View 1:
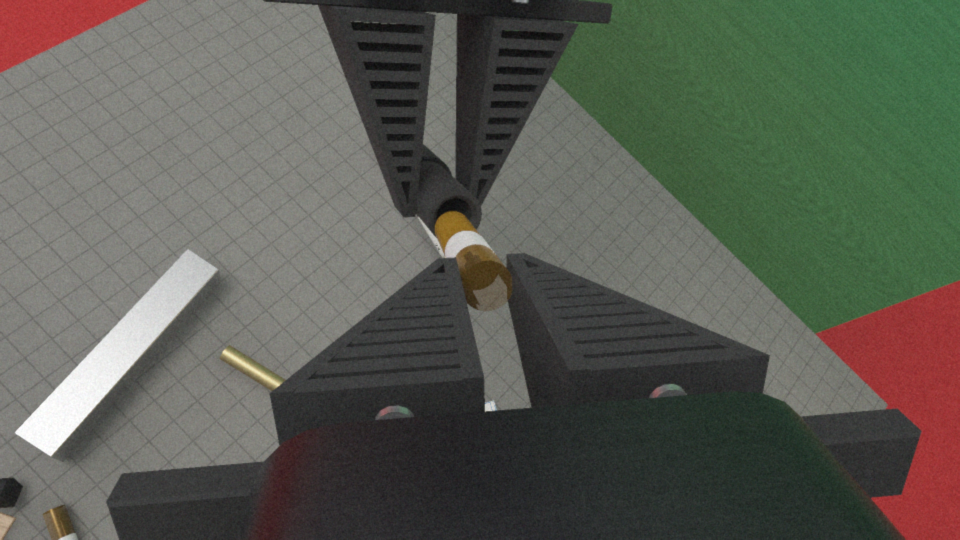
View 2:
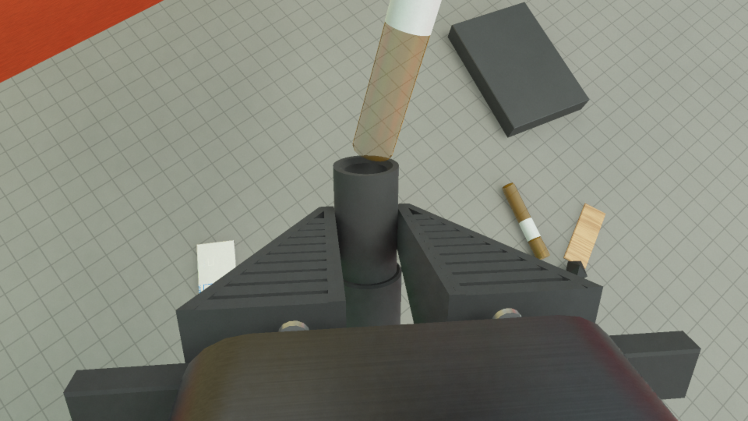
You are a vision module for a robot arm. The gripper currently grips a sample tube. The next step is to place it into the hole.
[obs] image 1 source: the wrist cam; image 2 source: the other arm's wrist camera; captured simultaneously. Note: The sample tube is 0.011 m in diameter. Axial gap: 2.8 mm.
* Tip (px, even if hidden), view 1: (452,228)
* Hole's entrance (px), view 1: (455,217)
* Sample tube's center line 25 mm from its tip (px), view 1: (462,245)
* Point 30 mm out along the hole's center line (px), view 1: (492,257)
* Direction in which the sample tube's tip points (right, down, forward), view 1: [-0.15, -0.24, 0.96]
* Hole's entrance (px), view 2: (365,165)
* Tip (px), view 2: (371,151)
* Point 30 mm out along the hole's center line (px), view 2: (365,45)
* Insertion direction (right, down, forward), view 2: [0.00, 0.92, 0.40]
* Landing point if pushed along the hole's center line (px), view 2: (371,162)
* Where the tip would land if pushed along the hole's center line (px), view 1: (449,225)

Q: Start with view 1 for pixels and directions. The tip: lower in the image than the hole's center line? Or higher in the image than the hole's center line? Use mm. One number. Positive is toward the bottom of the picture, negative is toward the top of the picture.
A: 2

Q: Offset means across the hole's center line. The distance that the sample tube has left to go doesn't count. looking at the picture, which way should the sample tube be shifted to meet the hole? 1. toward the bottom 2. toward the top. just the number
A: 2

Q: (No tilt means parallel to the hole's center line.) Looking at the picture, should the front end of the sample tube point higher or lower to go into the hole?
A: higher

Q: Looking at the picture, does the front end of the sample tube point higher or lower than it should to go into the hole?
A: lower

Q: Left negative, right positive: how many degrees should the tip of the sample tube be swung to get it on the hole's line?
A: -12°

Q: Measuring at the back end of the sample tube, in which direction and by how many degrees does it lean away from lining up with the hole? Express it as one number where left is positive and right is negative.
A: +12°

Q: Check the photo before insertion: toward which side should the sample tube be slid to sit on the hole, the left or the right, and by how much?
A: The right, 2 mm

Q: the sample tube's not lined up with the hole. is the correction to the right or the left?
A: to the right
